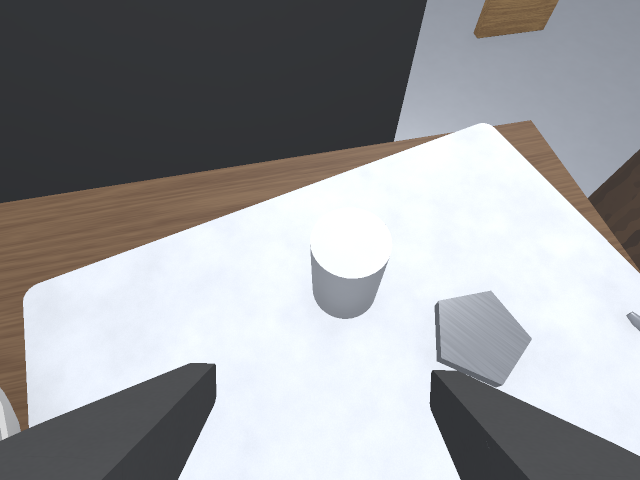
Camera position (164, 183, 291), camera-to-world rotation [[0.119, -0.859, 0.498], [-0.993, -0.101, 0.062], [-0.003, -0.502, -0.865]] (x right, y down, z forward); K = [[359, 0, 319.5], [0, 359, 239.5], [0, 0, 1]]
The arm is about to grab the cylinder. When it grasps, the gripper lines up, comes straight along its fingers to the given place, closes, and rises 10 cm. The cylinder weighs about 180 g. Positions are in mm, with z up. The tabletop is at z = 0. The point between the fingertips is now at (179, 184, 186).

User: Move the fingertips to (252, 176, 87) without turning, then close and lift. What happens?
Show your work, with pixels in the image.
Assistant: Open fingertips: (302, 282) and (398, 285)
Their height above the table: 87 mm
Way in: clear.
Between the pads: nothing. They close 8 mm short of it.
Answer: The fingers miss it, and close on air.

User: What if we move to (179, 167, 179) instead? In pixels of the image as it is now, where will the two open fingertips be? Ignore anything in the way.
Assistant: (280, 392) and (486, 398)

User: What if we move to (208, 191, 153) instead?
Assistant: (239, 315) and (388, 319)

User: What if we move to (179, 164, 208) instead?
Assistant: (282, 376) and (555, 385)

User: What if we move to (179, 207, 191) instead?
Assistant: (126, 367) and (348, 373)
